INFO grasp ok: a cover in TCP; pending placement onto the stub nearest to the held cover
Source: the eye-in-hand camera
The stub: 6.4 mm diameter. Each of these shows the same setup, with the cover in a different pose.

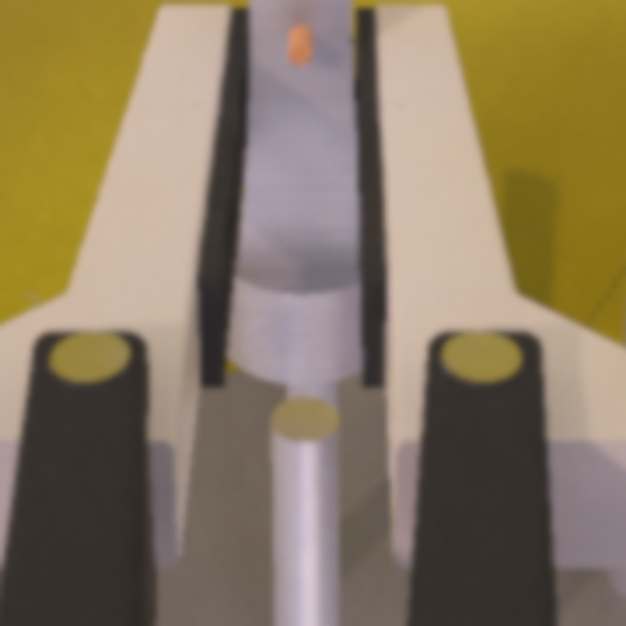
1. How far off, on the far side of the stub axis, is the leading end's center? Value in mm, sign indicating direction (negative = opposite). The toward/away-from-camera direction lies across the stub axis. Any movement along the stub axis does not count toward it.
0.0
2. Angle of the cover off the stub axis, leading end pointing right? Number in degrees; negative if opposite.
0.0
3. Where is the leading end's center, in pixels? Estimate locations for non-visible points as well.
(304, 330)
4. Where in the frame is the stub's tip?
(305, 419)

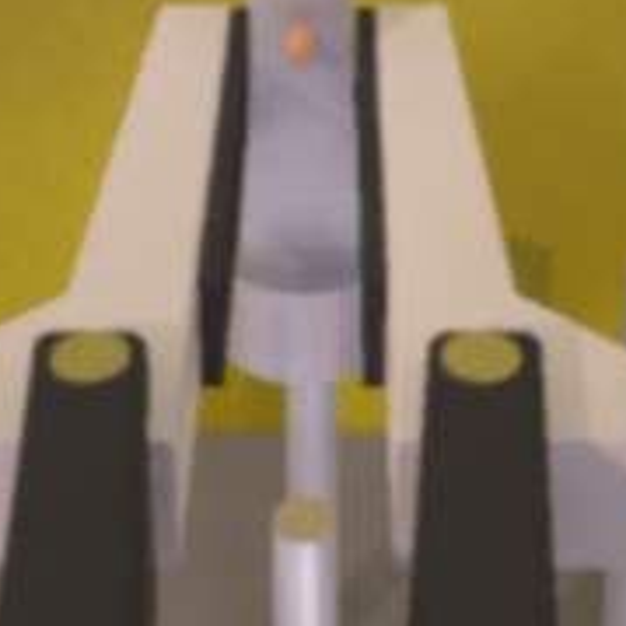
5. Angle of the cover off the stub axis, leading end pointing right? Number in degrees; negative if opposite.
0.2
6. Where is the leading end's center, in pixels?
(305, 330)
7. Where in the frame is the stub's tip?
(304, 519)

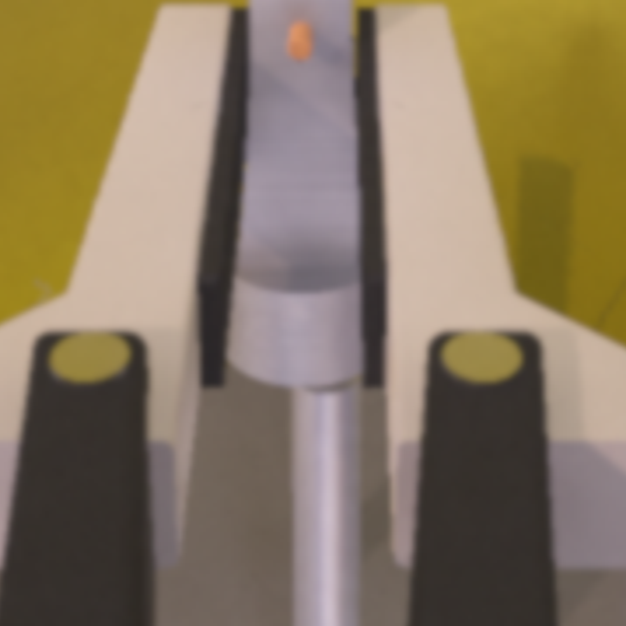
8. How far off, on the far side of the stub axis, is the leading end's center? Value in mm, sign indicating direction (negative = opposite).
-0.2
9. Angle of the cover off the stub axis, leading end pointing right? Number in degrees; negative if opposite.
0.0
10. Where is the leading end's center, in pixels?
(304, 334)
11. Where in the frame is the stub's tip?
(326, 371)

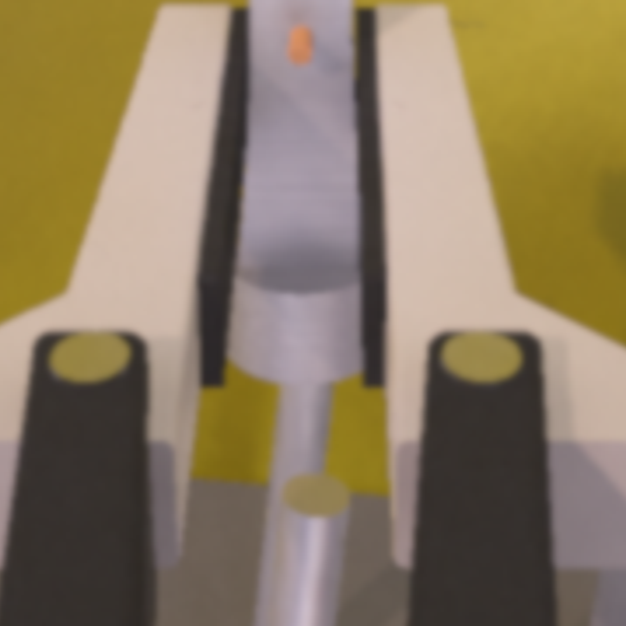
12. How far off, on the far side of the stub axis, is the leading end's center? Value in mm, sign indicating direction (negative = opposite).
3.6
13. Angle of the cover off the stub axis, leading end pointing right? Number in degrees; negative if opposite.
5.6
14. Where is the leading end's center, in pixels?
(304, 330)
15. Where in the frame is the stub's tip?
(315, 495)

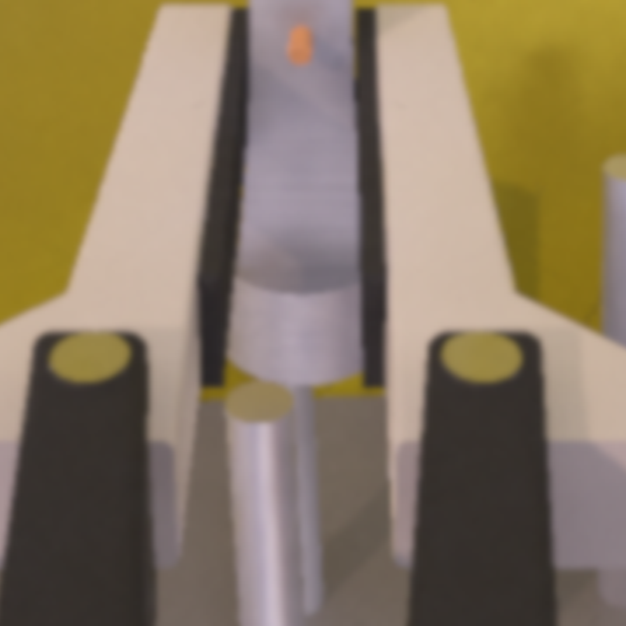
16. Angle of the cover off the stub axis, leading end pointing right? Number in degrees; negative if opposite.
-1.9
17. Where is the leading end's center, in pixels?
(304, 330)
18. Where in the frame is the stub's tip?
(259, 402)
